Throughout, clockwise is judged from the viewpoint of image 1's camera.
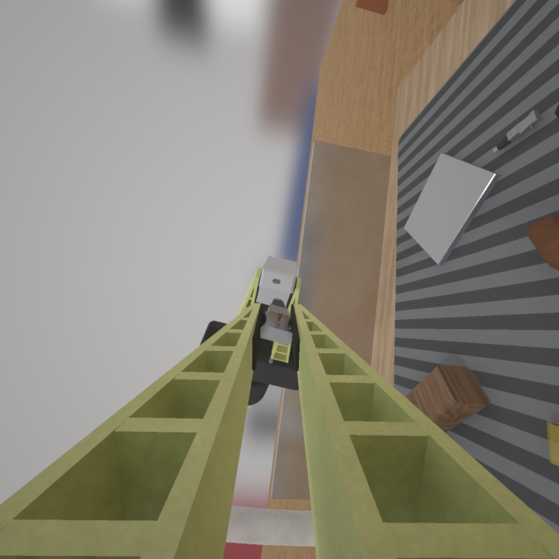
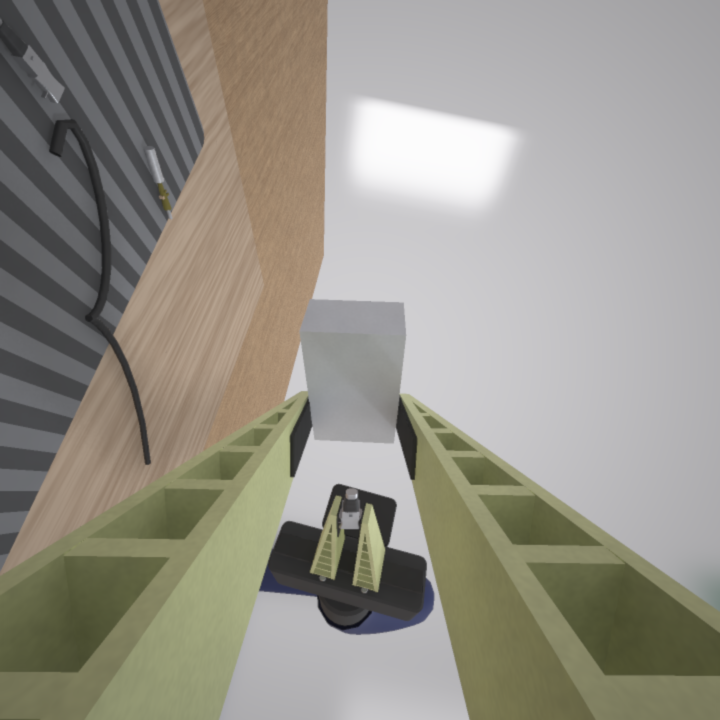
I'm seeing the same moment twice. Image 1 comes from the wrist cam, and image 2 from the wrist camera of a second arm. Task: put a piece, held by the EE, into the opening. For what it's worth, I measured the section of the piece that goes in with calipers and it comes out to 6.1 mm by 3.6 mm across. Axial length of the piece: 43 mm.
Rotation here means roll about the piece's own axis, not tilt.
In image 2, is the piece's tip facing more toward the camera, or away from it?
toward
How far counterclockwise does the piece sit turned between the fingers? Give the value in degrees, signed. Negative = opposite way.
-14
